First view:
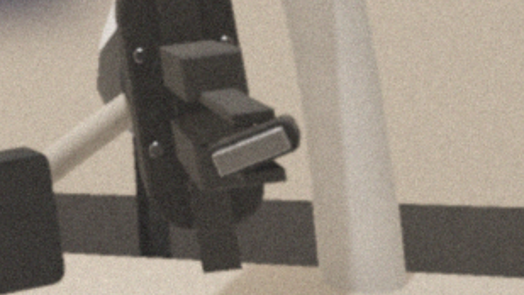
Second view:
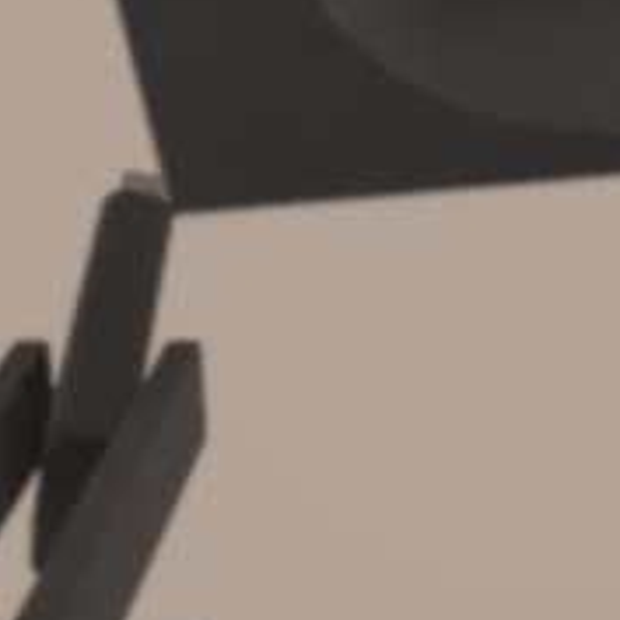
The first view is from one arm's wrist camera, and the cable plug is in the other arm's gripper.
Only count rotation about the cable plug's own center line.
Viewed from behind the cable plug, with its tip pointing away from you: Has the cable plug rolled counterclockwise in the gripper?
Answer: no
